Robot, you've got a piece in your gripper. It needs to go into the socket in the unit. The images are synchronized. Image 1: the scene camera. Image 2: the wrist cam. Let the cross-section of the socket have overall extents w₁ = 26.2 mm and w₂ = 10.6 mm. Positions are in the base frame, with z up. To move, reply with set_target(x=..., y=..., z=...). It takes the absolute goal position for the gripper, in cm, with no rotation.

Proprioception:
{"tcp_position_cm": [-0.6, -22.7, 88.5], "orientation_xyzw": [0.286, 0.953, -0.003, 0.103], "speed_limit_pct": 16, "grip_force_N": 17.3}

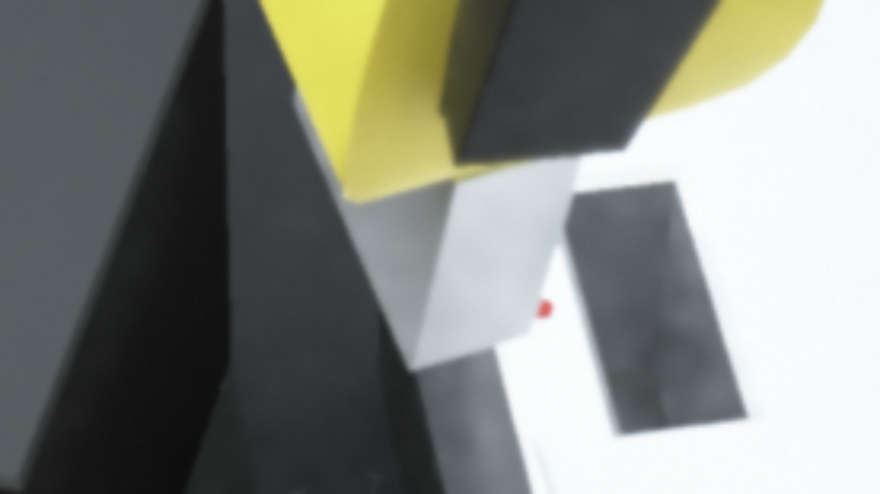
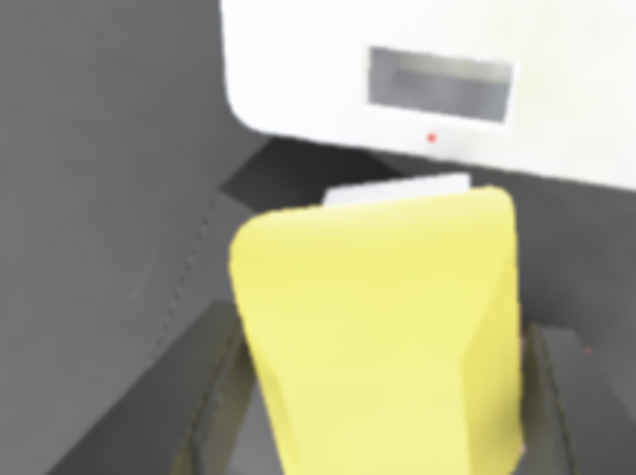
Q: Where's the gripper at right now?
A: [-0.6, -22.7, 88.5]
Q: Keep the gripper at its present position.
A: set_target(x=-0.6, y=-22.7, z=88.5)
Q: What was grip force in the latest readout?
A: 17.3 N
